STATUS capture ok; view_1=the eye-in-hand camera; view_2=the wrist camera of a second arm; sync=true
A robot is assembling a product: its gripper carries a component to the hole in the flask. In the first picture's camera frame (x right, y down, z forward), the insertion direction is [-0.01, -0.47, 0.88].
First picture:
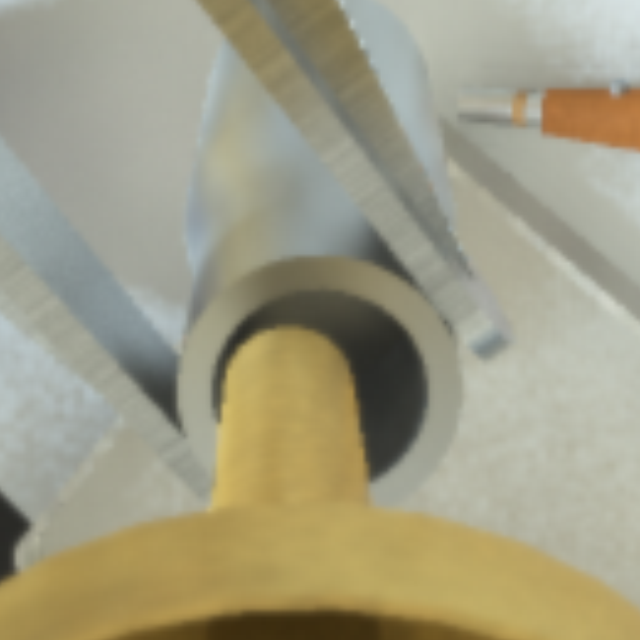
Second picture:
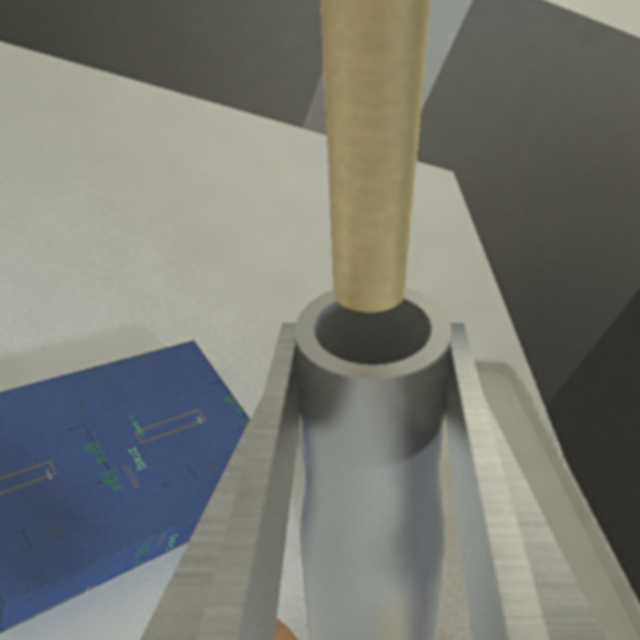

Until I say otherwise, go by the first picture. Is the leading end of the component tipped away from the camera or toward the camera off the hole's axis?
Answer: toward
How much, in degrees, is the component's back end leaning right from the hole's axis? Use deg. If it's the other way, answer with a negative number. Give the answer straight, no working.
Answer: 1
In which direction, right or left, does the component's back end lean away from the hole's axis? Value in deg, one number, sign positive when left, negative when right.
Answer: -1
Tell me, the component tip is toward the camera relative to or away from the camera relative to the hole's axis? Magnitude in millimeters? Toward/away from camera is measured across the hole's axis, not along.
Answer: toward, 4.9 mm
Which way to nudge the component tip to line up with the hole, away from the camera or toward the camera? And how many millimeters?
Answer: away, 4.9 mm
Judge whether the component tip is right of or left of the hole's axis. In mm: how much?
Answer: left, 3.0 mm
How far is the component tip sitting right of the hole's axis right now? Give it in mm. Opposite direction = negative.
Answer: -3.0
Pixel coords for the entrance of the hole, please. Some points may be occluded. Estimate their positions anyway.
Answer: (320, 394)
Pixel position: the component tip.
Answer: (288, 386)
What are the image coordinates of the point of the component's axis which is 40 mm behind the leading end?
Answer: (293, 598)
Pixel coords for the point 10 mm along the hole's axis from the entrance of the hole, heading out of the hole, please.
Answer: (320, 431)
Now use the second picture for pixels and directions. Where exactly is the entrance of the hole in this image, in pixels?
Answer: (372, 326)
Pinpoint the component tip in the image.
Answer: (369, 292)
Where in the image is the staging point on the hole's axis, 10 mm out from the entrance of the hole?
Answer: (372, 280)
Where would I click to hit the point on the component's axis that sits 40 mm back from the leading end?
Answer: (374, 41)
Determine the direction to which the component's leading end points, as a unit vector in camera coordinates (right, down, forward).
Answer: [-0.02, 0.86, 0.51]
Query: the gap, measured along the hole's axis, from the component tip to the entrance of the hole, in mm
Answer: 11.5 mm
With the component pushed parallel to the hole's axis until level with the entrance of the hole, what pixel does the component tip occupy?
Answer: (369, 346)
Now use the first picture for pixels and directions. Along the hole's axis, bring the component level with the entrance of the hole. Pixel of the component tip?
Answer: (290, 345)
